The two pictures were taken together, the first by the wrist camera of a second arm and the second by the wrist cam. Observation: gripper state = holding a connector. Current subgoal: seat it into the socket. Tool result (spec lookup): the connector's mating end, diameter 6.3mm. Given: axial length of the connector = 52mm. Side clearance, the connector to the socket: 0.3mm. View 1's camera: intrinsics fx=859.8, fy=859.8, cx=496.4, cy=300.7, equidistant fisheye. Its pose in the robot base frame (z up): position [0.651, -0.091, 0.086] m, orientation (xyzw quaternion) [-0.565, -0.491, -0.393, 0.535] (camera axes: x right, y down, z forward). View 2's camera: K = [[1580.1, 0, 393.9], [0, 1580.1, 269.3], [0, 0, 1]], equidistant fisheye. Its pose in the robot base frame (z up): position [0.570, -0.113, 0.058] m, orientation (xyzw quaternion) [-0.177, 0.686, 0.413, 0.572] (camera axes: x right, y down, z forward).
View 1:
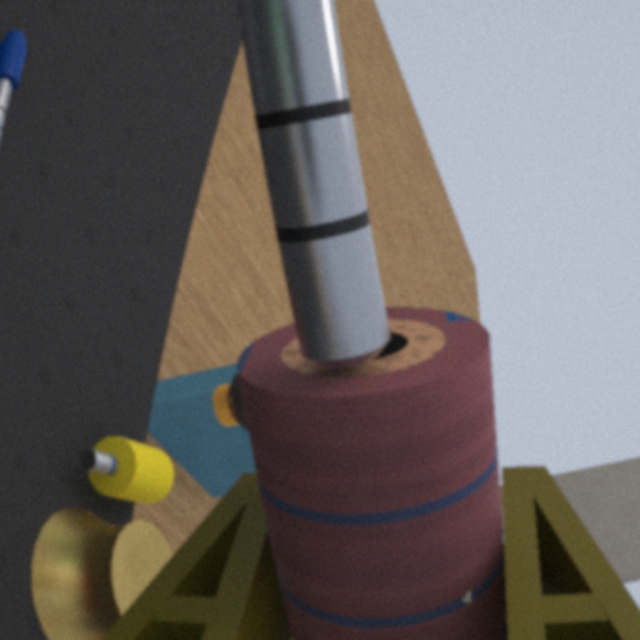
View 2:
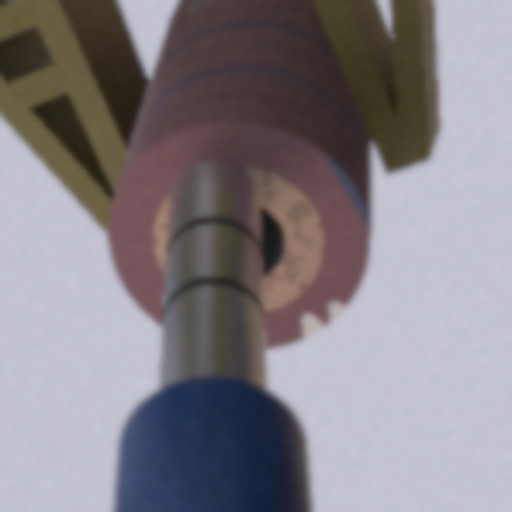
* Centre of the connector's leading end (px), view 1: [347, 357]
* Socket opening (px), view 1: [363, 346]
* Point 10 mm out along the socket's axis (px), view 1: [348, 214]
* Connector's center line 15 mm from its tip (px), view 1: [307, 143]
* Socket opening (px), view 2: [238, 241]
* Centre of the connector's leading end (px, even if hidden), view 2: [214, 194]
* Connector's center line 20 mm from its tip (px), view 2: [213, 352]
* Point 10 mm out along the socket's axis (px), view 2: [226, 316]
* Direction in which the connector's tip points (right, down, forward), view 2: [-0.09, -0.51, 0.85]
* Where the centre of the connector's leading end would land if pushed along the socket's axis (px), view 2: [215, 188]
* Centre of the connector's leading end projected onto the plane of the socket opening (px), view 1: [349, 368]

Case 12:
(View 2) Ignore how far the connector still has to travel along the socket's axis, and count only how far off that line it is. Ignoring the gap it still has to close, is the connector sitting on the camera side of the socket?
Yes

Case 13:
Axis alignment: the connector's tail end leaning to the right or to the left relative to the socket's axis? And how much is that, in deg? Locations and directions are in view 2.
Right, 5°

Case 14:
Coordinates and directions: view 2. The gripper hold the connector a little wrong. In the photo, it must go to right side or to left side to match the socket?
Right side

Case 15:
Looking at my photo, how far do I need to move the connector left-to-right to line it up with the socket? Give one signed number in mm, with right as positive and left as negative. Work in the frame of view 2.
+2 mm

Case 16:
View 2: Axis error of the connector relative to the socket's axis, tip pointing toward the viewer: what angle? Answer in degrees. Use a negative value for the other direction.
-1

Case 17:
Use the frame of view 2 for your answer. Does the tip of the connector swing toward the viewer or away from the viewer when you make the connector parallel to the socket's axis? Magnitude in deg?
Toward, 1°

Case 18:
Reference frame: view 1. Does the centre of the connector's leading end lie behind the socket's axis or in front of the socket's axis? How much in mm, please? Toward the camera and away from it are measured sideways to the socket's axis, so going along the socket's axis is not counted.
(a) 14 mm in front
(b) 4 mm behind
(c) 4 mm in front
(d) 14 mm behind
c

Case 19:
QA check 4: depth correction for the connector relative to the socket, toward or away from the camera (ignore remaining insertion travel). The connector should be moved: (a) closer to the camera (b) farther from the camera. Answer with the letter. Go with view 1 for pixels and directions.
b
